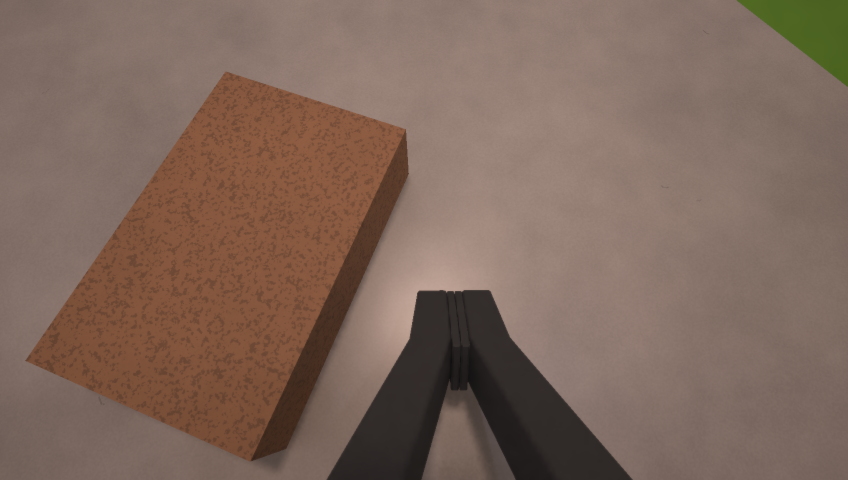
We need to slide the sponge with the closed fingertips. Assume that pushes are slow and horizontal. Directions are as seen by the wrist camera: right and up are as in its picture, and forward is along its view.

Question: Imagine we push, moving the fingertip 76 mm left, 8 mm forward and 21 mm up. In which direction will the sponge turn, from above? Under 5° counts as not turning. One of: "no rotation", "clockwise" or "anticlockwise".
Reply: no rotation
